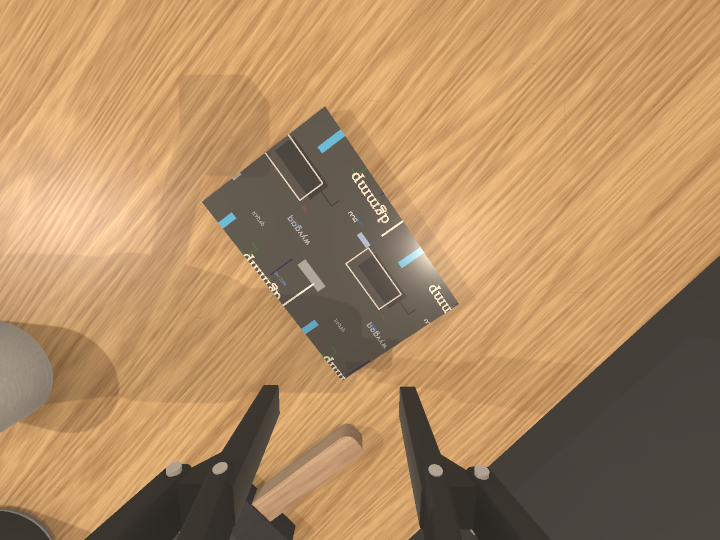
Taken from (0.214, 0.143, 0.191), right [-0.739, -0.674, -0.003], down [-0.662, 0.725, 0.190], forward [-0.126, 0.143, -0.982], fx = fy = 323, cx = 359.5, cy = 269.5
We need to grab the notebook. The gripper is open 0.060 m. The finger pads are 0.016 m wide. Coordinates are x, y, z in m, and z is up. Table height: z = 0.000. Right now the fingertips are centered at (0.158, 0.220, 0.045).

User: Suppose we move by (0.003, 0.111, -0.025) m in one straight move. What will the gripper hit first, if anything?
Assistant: Nothing

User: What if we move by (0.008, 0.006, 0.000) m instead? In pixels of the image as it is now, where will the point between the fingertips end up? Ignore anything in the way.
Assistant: (319, 397)

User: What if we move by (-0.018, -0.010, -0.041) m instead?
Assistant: (375, 369)

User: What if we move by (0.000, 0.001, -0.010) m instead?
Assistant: (339, 390)

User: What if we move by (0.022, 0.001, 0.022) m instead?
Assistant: (294, 401)

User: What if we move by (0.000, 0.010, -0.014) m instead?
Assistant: (328, 397)

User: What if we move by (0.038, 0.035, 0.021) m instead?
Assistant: (218, 429)

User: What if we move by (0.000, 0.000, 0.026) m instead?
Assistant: (335, 436)
